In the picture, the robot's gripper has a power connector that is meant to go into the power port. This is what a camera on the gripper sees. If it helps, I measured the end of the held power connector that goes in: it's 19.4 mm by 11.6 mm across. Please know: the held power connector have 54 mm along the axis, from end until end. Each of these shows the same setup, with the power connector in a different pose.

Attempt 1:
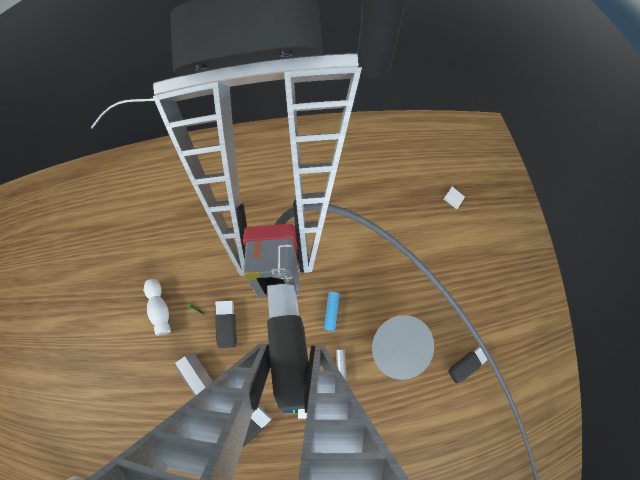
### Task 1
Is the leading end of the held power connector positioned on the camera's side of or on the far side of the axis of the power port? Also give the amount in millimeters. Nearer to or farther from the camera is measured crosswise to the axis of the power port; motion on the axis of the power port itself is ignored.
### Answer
0.7 mm to the camera's side
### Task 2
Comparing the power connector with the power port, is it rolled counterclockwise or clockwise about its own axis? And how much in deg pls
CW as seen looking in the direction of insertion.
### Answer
1° clockwise
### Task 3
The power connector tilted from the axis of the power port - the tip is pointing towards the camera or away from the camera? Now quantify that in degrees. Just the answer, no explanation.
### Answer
3° away
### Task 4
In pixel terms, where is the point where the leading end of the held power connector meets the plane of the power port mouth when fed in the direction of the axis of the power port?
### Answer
(283, 285)
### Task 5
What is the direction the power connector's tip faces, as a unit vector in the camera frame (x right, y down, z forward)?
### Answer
[-0.14, -0.82, 0.56]

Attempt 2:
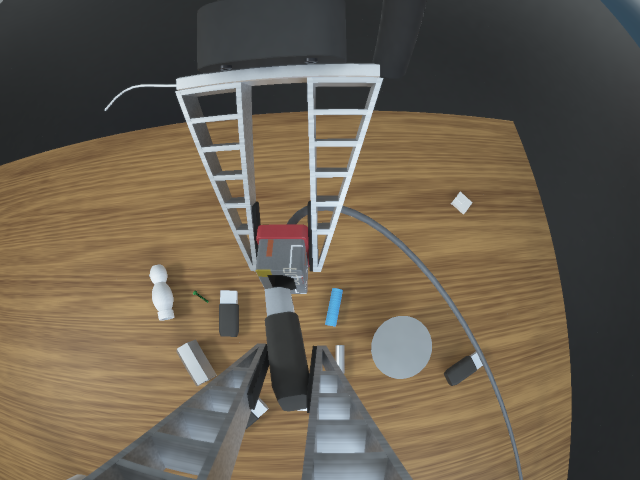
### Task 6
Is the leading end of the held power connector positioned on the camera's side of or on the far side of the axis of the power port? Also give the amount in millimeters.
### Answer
1.7 mm to the far side
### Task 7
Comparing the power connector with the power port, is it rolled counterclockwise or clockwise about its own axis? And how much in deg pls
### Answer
0°
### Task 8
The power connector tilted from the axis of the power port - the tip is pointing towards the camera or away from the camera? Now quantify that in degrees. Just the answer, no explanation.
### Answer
19° away
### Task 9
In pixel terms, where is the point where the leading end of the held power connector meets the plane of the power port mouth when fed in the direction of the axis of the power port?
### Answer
(281, 284)
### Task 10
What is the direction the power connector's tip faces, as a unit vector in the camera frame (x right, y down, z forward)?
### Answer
[-0.18, -0.66, 0.73]

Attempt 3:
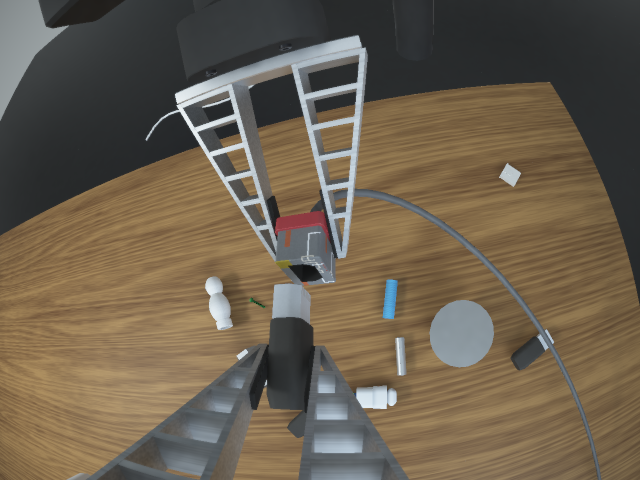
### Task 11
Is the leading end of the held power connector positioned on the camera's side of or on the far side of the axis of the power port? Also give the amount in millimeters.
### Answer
3.4 mm to the camera's side
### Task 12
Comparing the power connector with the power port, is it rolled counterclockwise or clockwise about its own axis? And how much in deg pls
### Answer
1° clockwise
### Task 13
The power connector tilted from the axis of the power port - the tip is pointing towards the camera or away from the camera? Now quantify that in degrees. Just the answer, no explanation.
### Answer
2° towards
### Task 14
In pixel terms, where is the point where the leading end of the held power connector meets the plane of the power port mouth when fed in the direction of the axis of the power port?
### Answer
(295, 269)
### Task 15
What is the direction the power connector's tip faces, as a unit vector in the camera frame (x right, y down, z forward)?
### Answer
[0.01, -0.87, 0.49]

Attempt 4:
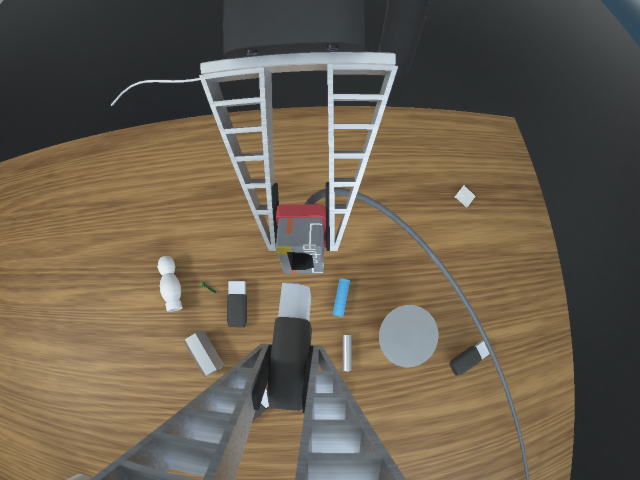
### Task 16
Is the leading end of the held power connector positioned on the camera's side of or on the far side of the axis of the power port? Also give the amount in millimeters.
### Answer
7.4 mm to the camera's side
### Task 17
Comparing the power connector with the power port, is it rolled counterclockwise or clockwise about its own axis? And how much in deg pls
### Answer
0°
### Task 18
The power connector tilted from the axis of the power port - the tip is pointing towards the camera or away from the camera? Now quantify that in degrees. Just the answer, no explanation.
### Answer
2° towards
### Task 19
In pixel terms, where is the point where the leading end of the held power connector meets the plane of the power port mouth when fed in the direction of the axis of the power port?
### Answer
(299, 254)
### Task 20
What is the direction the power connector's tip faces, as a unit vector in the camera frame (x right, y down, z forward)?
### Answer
[0.07, -0.87, 0.48]

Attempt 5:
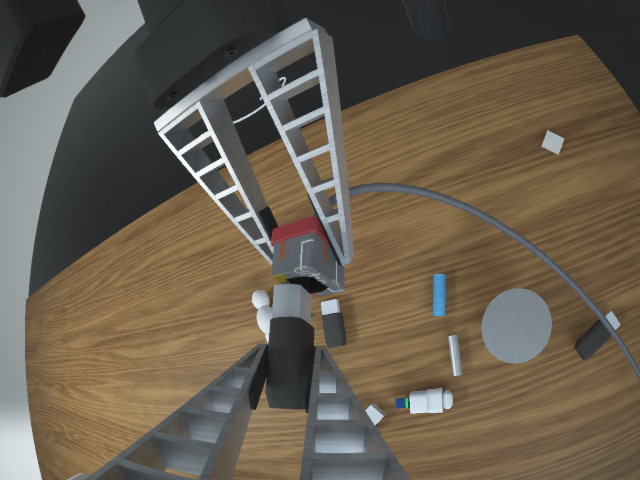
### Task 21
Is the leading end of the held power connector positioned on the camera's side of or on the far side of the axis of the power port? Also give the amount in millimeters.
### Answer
5.6 mm to the far side
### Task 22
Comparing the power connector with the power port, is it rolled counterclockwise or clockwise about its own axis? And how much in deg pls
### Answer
12° clockwise
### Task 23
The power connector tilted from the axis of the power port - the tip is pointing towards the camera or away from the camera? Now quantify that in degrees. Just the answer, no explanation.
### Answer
0°
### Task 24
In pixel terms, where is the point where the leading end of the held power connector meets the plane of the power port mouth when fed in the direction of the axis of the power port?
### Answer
(294, 288)
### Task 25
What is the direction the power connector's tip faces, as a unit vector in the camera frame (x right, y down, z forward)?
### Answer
[0.02, -0.86, 0.50]

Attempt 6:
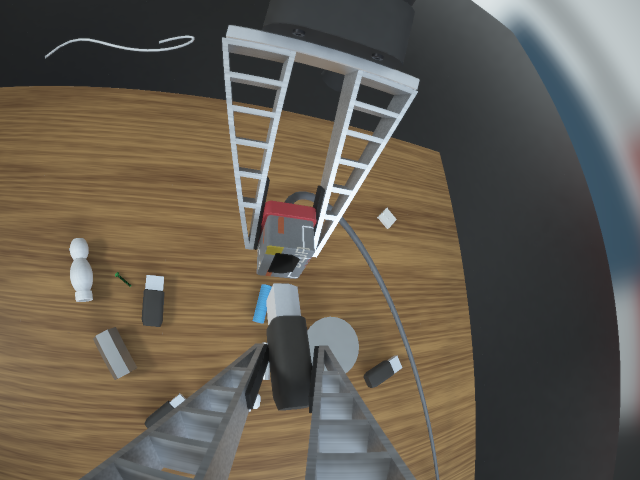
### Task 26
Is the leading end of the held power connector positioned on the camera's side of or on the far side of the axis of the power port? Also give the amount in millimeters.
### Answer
4.4 mm to the far side
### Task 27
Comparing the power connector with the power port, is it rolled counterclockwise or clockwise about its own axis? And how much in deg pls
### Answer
1° counterclockwise
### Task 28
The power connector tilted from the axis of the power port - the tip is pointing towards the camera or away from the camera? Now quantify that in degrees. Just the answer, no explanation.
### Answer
2° away
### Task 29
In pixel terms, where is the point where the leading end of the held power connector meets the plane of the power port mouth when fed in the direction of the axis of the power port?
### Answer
(281, 268)
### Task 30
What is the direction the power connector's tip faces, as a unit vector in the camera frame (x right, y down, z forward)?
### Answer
[-0.14, -0.83, 0.54]

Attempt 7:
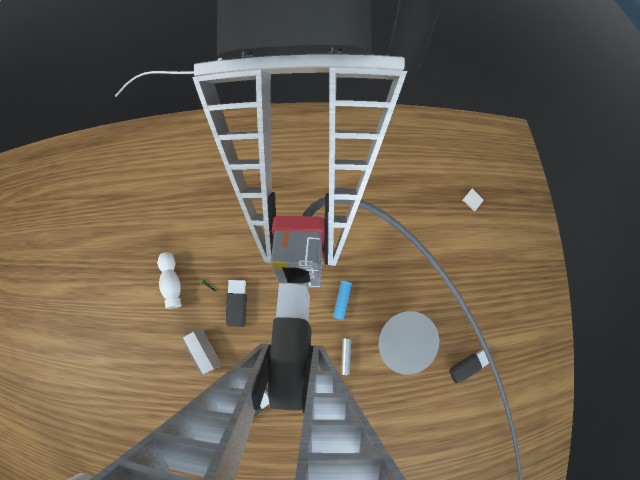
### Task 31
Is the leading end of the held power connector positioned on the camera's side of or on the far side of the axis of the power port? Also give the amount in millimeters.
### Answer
4.9 mm to the camera's side
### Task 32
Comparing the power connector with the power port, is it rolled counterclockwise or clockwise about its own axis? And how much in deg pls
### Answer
2° counterclockwise
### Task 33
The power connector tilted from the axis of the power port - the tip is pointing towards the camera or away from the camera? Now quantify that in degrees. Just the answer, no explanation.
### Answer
1° towards
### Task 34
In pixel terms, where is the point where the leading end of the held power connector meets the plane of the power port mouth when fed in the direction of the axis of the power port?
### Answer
(297, 272)
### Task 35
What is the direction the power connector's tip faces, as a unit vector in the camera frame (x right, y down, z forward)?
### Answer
[0.04, -0.88, 0.47]

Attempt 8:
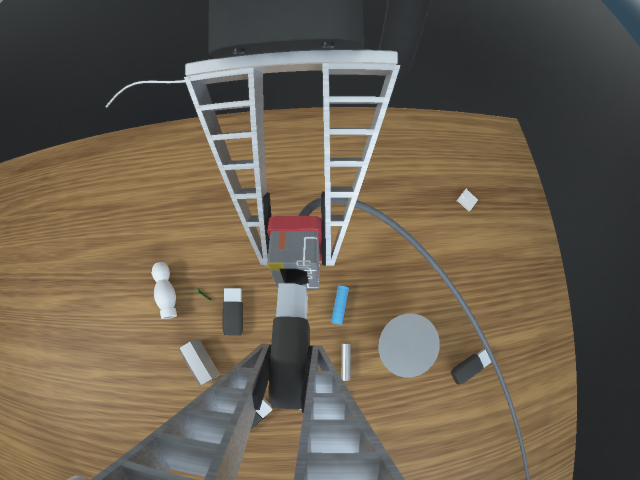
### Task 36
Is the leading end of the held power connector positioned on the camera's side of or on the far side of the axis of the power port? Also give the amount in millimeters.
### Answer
0.0 mm
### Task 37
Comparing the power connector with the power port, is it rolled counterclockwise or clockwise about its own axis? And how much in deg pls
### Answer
0°
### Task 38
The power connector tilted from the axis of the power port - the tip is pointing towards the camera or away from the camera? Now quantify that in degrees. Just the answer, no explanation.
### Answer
0°
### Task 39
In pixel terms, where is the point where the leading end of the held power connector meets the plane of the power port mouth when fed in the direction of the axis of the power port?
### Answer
(295, 277)
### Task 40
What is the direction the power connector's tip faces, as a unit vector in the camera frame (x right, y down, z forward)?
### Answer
[0.02, -0.86, 0.51]
